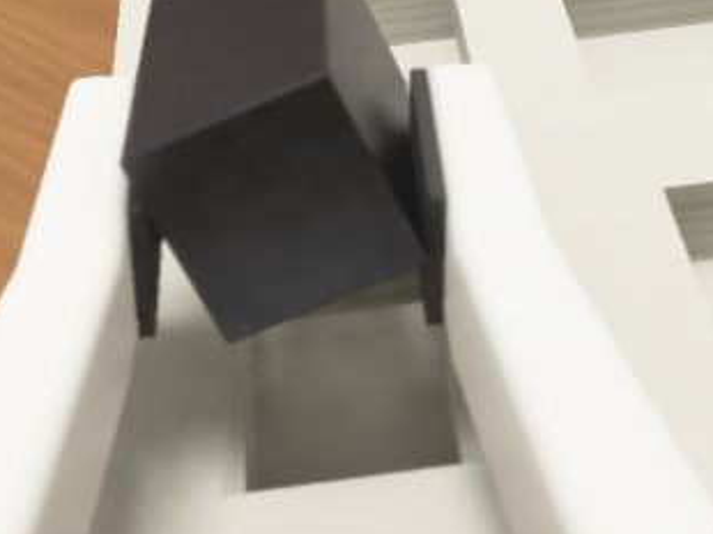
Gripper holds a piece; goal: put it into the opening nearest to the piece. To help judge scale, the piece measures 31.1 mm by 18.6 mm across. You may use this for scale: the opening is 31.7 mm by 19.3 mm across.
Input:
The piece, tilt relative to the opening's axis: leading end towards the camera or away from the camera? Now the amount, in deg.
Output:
Towards, 6°
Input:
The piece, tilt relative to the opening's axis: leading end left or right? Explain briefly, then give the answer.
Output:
Leading end at (326, 205)
20 mm back along its center line: (229, 30)
If it were straight, that would be at (300, 20)
The difference has a component of 72.7 px left
At about 11.52 px/mm, that's 72.7 / 11.52 = 6.3 mm
Its top leans asin(6.3 / 20) = 18° that way, so its leading end points right
Final answer: Right
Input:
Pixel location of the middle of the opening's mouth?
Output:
(340, 338)
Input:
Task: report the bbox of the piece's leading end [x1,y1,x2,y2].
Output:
[229, 86, 430, 347]
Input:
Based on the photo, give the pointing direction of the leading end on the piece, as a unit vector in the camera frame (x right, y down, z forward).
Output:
[0.42, 0.83, 0.37]
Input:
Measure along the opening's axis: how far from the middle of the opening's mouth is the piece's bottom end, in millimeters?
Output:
14.9 mm
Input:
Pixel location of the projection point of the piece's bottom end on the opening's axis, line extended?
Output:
(322, 214)
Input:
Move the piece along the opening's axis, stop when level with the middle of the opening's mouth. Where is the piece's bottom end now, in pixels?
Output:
(344, 329)
